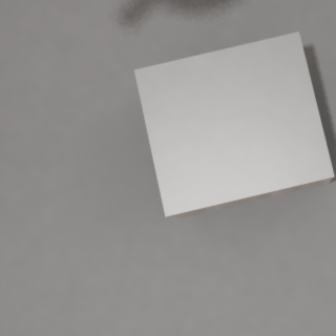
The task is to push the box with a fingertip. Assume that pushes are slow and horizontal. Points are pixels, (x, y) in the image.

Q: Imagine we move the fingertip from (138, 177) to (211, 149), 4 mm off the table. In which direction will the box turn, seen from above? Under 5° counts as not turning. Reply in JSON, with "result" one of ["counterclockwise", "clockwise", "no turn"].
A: {"result": "no turn"}
